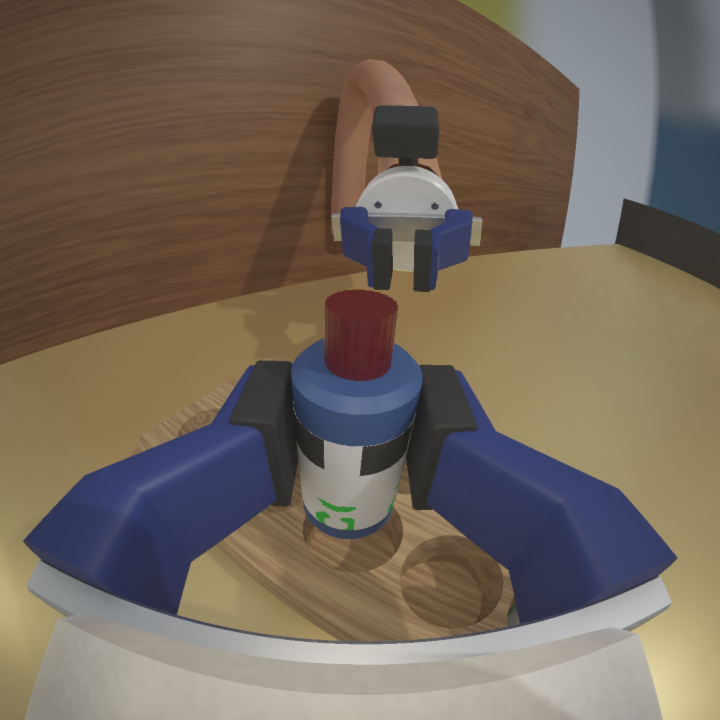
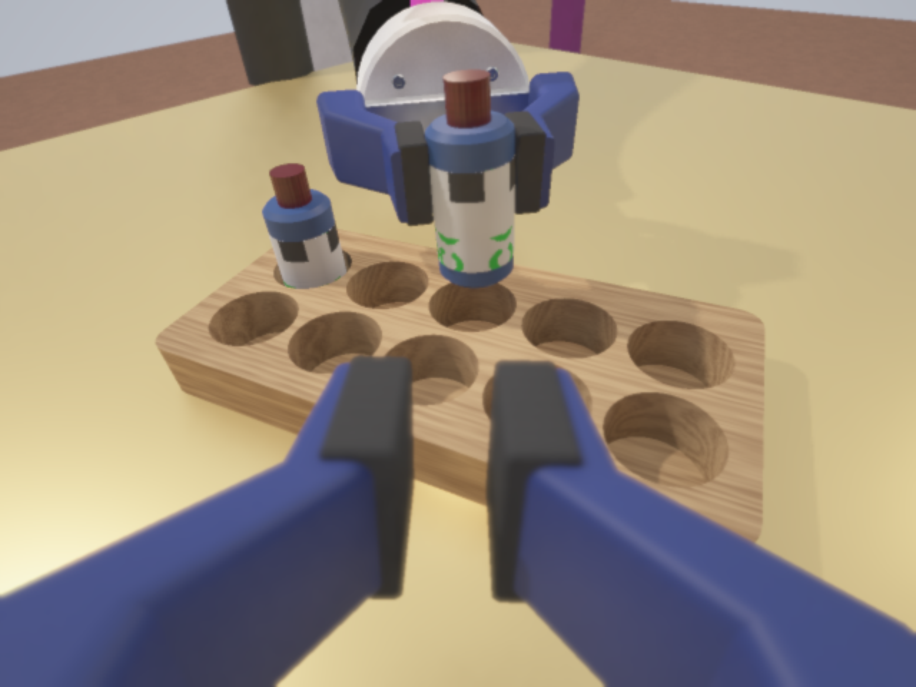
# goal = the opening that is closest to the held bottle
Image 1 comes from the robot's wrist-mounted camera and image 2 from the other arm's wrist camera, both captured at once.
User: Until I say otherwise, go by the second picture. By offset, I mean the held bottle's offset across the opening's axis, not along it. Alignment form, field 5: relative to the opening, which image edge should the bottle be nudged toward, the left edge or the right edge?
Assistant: Left edge
